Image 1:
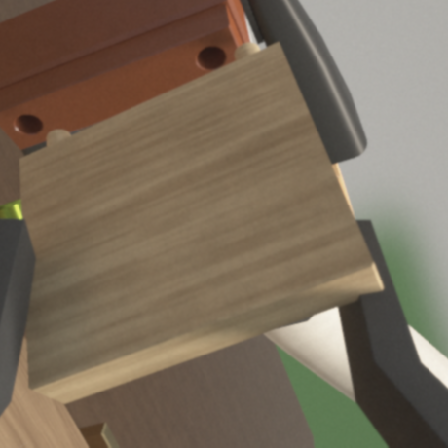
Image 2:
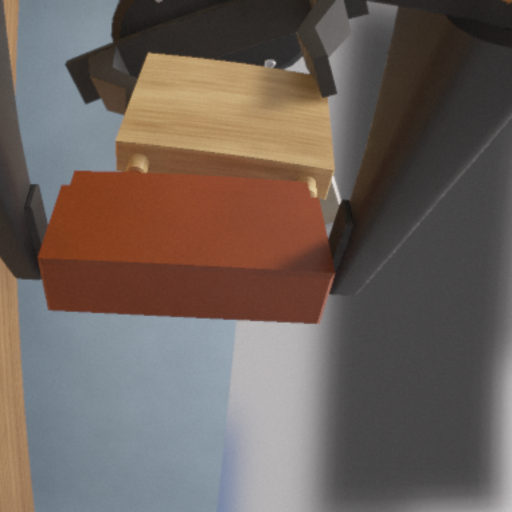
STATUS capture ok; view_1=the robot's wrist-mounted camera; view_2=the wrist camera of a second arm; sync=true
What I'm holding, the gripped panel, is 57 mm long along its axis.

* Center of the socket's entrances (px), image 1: (116, 93)
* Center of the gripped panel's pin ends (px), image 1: (149, 94)
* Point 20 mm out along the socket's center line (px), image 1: (116, 158)
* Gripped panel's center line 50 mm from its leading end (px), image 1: (195, 301)
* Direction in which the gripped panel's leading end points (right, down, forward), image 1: [-0.19, -0.78, 0.60]
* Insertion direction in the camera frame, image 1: [-0.07, -0.75, 0.66]
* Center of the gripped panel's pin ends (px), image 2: (220, 186)
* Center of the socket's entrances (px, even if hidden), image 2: (190, 194)
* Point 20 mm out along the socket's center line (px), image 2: (192, 152)
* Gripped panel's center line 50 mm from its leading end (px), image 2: (233, 87)
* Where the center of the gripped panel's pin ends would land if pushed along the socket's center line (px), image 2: (221, 196)
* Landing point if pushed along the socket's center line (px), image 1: (148, 81)

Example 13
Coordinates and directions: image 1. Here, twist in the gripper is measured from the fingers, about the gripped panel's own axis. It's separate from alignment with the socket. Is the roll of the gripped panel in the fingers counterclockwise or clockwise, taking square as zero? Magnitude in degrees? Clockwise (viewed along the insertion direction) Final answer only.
Counterclockwise, 23 degrees

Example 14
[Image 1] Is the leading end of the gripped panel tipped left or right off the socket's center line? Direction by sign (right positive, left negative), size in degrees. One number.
-7

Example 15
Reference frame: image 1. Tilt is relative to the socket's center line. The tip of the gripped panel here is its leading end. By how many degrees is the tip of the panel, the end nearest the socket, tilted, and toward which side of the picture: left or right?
7° to the left

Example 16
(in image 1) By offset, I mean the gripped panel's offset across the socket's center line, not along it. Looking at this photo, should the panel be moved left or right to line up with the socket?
It should be moved left.

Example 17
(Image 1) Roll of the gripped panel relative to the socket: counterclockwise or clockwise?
Counterclockwise

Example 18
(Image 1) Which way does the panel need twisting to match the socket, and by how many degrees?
Clockwise, 2°
